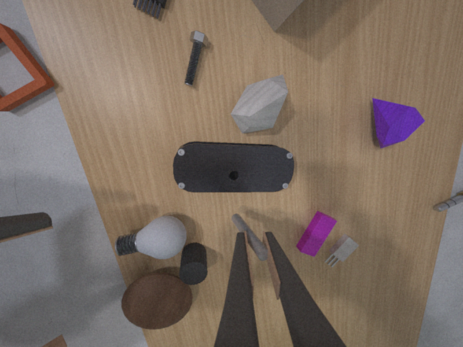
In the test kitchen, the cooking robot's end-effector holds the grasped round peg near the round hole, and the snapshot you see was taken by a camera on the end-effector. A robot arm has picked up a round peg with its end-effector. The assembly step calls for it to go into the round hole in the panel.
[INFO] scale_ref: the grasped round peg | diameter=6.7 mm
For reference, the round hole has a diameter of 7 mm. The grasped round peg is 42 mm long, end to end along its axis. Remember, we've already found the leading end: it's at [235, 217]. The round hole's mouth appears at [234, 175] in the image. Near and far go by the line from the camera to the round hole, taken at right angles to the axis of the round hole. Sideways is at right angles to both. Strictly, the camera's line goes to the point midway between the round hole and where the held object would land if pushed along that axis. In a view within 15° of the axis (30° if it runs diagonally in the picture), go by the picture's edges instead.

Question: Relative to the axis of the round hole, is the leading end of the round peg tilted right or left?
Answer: Left
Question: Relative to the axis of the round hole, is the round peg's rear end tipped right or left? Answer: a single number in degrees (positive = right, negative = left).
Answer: 9
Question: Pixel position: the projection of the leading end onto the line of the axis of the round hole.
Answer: [235, 178]
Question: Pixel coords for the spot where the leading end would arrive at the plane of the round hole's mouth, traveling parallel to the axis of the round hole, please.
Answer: [234, 213]
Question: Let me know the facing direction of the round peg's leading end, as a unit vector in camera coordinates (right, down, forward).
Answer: [-0.33, -0.24, 0.91]
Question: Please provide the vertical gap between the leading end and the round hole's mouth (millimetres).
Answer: 6.5
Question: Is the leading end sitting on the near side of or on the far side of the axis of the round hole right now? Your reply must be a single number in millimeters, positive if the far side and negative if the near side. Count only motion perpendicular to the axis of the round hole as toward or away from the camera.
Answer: 26.7
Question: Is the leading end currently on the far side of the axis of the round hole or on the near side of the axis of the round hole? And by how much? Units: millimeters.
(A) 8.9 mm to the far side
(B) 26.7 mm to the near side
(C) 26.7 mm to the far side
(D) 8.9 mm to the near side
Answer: C
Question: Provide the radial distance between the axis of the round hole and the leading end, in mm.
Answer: 29.0
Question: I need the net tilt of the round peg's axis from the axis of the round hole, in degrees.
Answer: 9
